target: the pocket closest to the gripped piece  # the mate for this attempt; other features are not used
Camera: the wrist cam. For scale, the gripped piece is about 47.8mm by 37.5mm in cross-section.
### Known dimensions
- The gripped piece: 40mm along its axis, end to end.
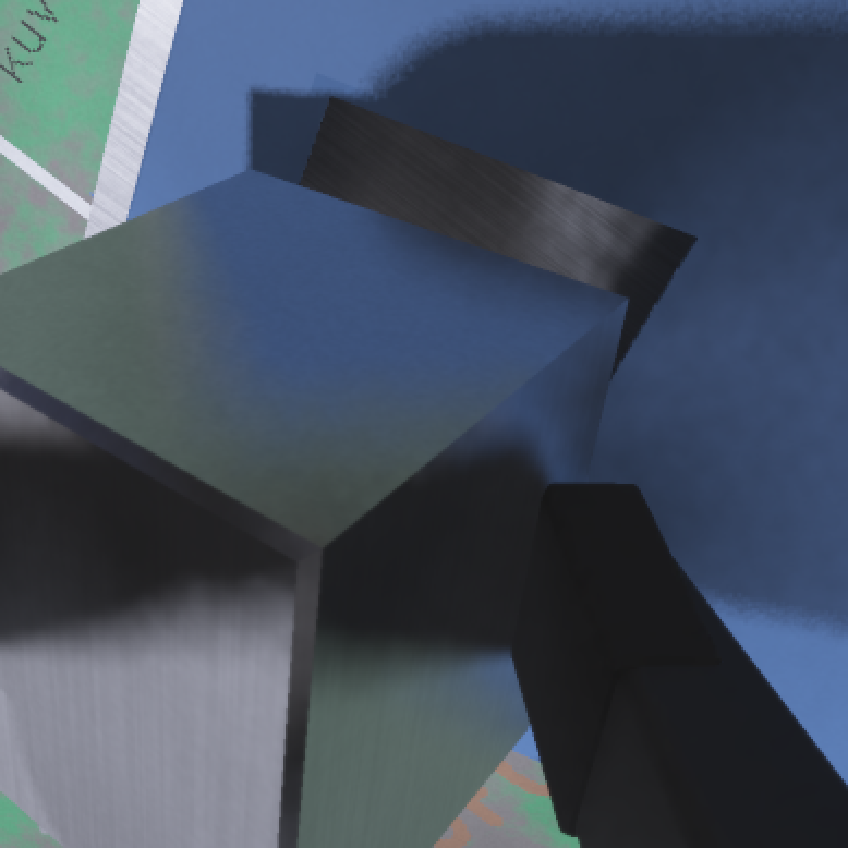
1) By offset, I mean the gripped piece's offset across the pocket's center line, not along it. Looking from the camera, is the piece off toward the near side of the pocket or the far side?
Near side
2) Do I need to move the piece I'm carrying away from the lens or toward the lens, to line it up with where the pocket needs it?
I need to move it away from the lens.
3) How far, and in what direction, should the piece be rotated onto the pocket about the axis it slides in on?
16 degrees clockwise
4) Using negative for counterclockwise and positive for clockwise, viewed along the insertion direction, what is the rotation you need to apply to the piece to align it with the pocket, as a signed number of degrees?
+16°
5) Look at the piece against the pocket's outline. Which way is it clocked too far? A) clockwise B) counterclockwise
B
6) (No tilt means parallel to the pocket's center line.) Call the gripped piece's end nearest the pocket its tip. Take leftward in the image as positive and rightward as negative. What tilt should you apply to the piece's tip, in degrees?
25°
